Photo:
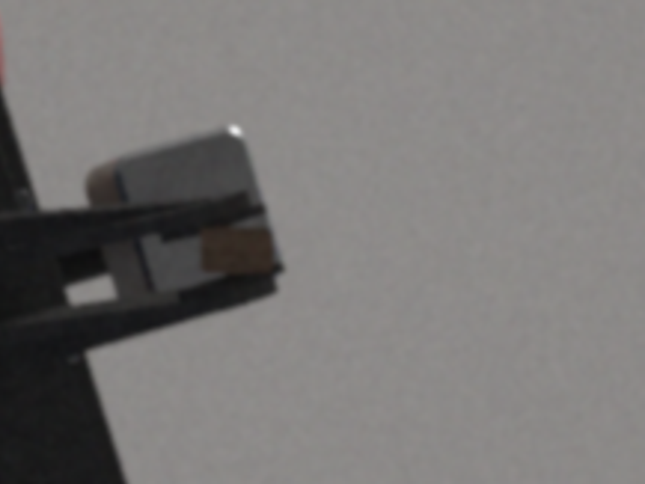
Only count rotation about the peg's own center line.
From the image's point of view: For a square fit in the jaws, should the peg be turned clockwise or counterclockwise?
counterclockwise
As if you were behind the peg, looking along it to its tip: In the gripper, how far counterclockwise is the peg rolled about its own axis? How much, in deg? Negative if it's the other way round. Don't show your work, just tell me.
17
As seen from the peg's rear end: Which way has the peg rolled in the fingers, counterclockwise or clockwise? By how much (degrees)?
counterclockwise, 17°
